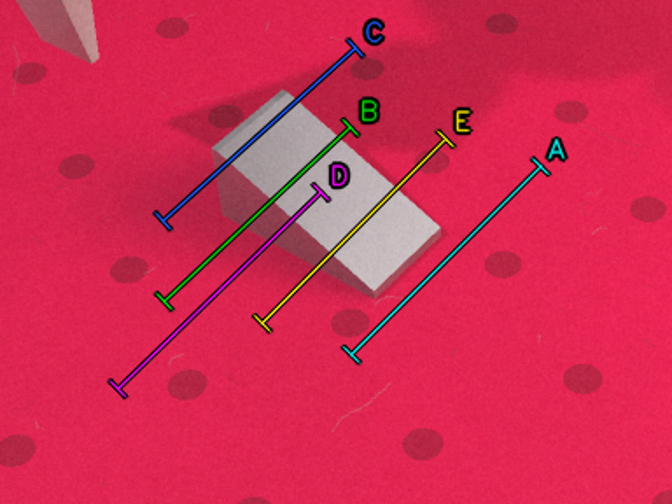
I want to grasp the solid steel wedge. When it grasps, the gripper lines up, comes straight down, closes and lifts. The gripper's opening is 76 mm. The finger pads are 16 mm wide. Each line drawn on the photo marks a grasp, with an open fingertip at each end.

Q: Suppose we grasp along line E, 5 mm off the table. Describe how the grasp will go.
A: It's held firmly, and lifts cleanly.
